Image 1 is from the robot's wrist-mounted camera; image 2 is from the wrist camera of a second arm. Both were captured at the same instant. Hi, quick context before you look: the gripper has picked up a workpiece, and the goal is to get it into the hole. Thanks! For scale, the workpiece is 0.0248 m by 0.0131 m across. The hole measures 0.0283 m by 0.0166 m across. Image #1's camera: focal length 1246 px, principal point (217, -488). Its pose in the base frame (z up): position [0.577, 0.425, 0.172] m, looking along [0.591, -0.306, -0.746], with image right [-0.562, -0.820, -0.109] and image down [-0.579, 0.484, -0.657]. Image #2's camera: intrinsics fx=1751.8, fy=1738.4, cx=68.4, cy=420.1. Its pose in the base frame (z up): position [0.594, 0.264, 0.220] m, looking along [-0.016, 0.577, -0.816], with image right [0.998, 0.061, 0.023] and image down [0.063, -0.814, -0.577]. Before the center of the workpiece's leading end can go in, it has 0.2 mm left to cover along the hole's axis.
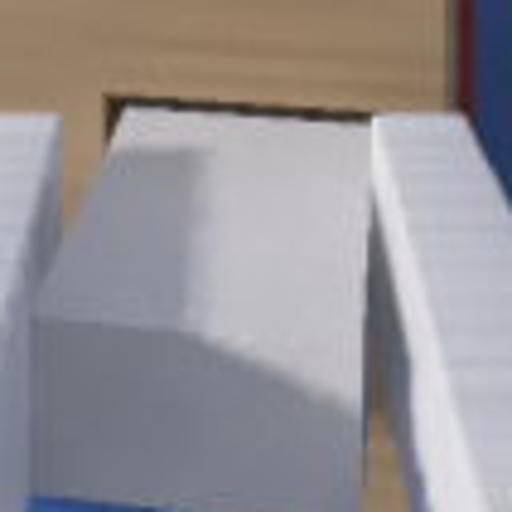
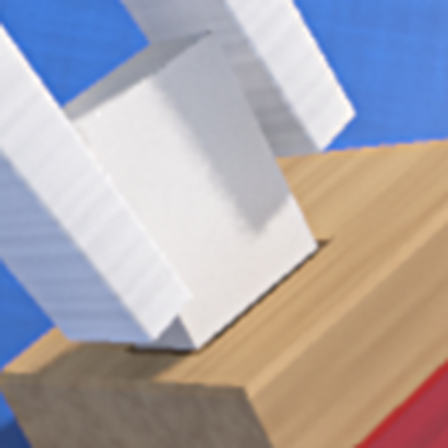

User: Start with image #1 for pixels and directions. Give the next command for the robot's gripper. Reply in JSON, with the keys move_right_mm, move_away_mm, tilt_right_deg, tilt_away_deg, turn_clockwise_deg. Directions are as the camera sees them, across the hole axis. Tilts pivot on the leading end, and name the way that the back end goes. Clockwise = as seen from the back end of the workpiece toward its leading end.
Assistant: {"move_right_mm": -0.6, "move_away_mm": 0.7, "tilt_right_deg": 0, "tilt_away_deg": 0, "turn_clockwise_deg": 0}
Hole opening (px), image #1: (241, 187)
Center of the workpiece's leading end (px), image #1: (248, 183)
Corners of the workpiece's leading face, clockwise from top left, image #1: (126, 107), (374, 125), (374, 260), (126, 238)
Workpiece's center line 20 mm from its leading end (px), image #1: (218, 309)
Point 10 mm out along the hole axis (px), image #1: (228, 244)
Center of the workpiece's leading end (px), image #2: (227, 297)
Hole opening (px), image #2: (228, 295)
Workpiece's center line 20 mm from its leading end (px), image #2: (163, 170)
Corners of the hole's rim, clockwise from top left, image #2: (122, 352), (255, 241), (335, 238), (198, 355)
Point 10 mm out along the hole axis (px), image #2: (197, 233)
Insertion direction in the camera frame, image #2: [0.46, 0.81, 0.37]
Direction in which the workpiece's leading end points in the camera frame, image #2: [0.45, 0.81, 0.37]
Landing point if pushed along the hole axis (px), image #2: (227, 298)
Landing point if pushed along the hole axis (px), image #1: (248, 181)
